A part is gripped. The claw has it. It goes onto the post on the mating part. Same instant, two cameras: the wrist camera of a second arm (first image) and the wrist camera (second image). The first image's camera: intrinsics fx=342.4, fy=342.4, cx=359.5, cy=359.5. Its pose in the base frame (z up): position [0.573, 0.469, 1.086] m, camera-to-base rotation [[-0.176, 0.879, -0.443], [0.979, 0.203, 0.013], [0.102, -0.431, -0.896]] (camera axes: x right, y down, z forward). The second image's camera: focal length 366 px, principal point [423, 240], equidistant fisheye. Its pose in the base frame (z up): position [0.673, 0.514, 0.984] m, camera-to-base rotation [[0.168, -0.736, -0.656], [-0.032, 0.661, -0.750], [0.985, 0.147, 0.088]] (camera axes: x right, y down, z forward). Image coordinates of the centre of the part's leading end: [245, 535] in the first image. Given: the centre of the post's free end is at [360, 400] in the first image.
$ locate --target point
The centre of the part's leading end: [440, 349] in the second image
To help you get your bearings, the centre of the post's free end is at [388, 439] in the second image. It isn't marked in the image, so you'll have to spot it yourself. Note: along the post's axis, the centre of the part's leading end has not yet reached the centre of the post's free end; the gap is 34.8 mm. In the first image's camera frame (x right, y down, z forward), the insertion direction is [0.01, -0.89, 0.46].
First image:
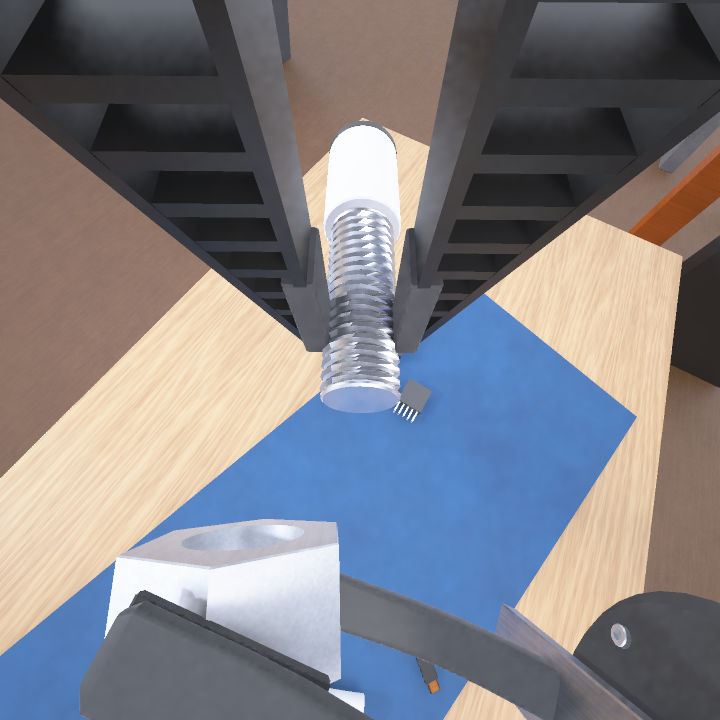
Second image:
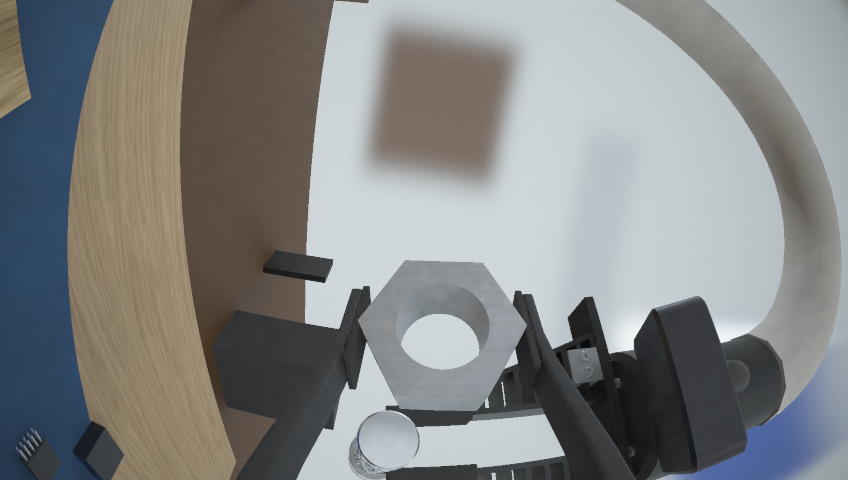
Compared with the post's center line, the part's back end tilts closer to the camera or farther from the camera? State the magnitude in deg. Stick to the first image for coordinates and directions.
farther, 11°
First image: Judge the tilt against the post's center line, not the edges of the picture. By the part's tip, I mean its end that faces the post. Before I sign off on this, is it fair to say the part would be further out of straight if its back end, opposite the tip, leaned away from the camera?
Yes
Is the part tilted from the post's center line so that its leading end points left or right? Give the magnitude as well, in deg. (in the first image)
left, 4°
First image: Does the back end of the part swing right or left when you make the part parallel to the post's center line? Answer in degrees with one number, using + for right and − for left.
-4
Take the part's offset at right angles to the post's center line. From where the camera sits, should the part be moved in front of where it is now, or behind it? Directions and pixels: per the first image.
behind
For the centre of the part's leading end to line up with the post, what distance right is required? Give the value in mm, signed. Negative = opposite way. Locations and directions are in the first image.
25.1
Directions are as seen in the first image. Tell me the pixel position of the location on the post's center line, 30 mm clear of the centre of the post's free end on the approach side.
[359, 515]
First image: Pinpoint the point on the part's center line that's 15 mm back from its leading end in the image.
[241, 619]
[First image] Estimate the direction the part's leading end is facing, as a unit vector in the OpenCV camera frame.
[-0.03, -0.96, 0.28]
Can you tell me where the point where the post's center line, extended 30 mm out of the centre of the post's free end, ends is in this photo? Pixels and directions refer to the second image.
[399, 427]
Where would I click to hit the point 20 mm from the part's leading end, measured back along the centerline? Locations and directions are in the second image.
[442, 324]
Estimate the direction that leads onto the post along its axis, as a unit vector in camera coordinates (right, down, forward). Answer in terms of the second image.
[-0.19, 0.61, 0.77]
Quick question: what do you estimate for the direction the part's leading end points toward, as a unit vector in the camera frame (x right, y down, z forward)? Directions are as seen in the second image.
[0.00, 0.58, 0.81]
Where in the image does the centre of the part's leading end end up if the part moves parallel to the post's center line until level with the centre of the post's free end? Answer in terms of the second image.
[419, 380]
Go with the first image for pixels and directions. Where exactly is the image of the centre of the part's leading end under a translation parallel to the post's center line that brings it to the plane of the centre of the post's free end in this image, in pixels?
[268, 382]
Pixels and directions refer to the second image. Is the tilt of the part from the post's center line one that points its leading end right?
yes
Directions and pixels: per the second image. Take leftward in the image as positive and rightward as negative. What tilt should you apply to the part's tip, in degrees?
11°
